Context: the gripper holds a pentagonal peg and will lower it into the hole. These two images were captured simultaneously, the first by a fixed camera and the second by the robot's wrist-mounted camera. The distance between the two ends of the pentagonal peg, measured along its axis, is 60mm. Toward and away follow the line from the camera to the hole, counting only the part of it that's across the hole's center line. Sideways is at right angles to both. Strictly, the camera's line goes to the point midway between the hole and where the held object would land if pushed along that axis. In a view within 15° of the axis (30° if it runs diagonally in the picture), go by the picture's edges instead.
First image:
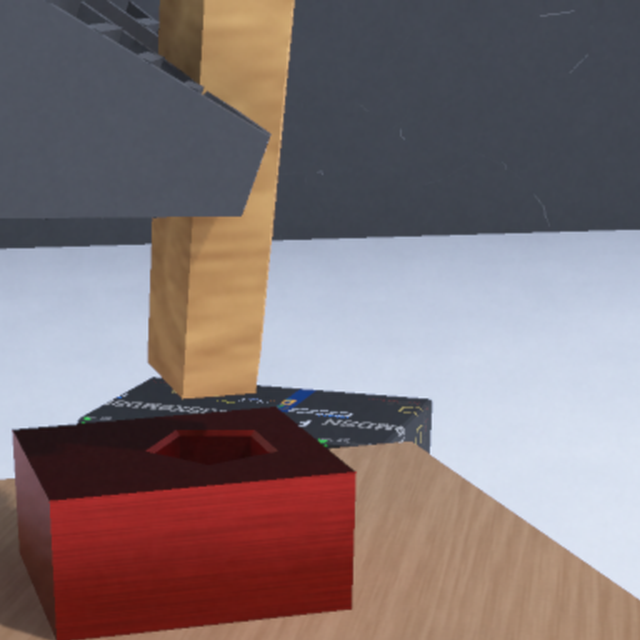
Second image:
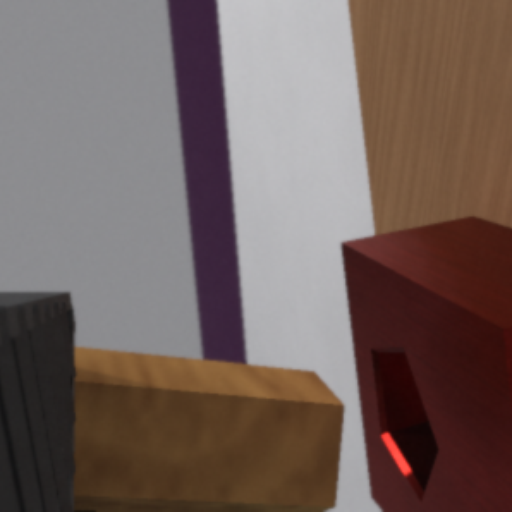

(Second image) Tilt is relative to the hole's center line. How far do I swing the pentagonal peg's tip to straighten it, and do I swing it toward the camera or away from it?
10°, toward the camera
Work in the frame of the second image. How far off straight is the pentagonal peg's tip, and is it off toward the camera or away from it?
10°, away from the camera
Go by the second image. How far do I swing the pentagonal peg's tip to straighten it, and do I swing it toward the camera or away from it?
10°, toward the camera
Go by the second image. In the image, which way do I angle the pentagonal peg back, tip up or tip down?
Tip up
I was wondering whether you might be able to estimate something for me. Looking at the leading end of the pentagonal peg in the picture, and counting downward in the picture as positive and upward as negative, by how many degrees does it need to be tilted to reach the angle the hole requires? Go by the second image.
-17°
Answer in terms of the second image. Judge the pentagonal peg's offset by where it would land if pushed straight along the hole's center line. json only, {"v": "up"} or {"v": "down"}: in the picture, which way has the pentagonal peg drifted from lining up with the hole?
{"v": "down"}
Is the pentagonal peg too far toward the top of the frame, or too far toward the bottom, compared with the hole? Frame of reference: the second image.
Too far toward the bottom
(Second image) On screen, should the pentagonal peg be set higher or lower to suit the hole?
higher
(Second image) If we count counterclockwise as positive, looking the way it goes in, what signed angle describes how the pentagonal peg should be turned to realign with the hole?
20°
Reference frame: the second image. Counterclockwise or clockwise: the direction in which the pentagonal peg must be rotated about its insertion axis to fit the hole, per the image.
counterclockwise
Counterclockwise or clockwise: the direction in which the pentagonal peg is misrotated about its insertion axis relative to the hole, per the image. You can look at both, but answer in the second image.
clockwise
